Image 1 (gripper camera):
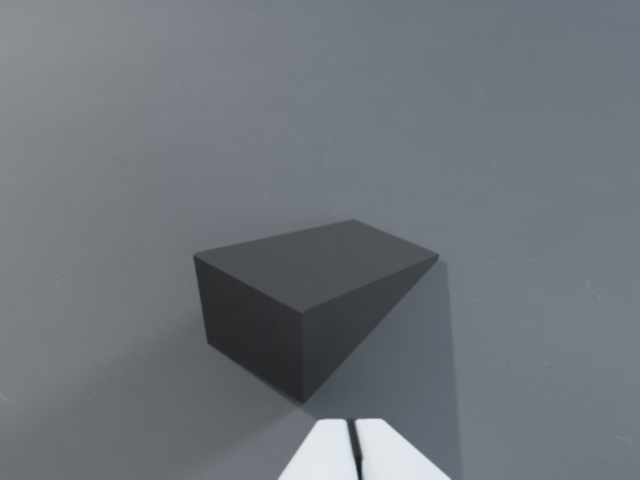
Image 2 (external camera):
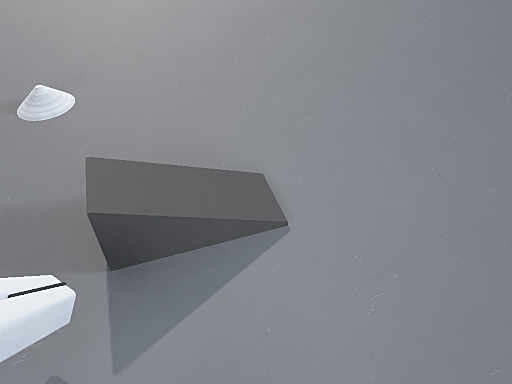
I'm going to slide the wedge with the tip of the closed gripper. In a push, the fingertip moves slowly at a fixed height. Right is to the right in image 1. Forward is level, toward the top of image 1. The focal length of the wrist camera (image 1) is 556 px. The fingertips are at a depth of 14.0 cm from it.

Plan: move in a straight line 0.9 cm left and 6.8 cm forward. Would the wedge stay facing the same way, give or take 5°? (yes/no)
no

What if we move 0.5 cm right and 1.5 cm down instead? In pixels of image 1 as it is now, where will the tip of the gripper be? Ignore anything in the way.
(368, 479)

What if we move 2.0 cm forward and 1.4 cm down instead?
(345, 413)

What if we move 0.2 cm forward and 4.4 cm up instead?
(358, 313)

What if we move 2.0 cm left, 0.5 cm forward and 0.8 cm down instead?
(272, 445)

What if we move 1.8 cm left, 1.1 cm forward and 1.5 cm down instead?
(284, 441)
